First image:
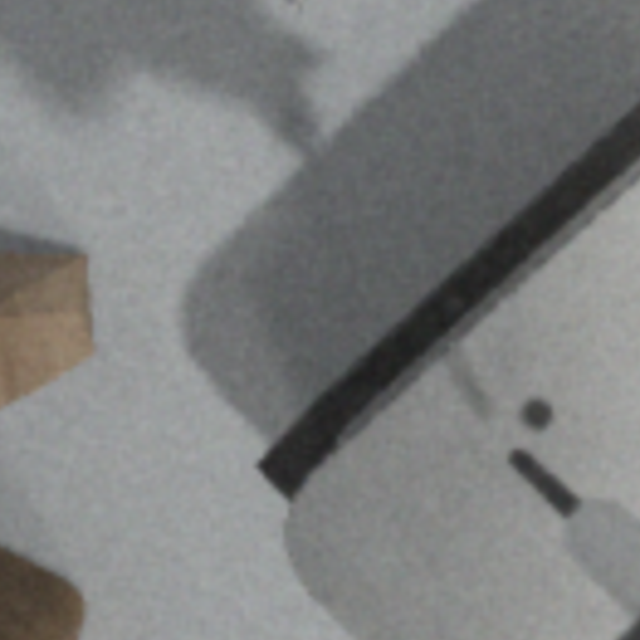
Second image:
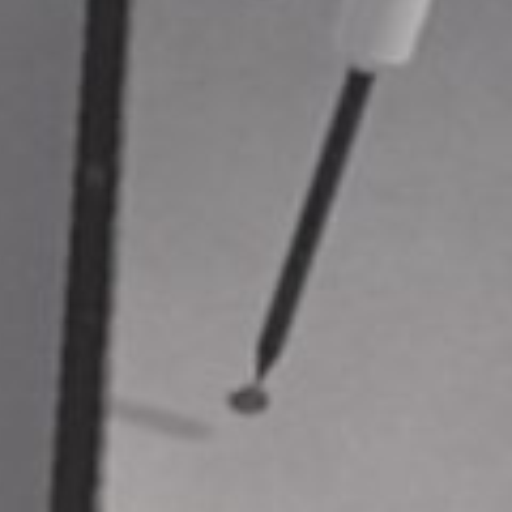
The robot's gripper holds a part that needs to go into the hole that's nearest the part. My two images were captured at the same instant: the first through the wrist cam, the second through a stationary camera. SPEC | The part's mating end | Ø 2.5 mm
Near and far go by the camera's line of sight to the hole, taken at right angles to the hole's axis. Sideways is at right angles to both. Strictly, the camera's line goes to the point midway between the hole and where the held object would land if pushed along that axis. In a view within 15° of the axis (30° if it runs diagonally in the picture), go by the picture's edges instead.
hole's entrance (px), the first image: (536, 414)
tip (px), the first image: (511, 451)
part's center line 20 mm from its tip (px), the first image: (559, 496)
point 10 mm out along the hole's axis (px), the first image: (524, 441)
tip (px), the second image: (257, 384)
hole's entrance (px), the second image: (247, 398)
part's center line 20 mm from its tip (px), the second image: (323, 186)
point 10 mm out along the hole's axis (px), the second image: (257, 323)
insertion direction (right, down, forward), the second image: [0.00, 0.58, 0.81]
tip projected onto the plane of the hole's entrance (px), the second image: (251, 426)
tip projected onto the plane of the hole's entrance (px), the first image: (518, 436)

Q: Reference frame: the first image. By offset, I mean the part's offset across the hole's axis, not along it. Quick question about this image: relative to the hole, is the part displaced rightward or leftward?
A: It's displaced leftward.

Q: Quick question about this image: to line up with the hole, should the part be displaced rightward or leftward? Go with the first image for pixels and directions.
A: It should be displaced rightward.

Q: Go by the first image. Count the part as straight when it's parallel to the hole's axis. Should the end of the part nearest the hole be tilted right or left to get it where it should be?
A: right

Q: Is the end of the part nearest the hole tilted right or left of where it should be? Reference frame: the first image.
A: left

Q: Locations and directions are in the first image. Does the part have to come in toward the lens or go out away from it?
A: in

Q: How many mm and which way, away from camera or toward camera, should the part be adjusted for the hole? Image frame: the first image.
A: 3 mm toward the camera.

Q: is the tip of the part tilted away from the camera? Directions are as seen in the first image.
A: yes

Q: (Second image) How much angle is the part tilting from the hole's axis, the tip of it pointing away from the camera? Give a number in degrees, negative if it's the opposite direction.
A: -21

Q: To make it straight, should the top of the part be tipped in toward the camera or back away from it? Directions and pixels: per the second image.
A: It should be tipped 21 degrees in toward the camera.

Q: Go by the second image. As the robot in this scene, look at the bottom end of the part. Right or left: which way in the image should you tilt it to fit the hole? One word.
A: right

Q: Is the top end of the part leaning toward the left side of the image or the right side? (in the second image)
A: Right side

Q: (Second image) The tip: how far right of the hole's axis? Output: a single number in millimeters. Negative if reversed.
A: 1
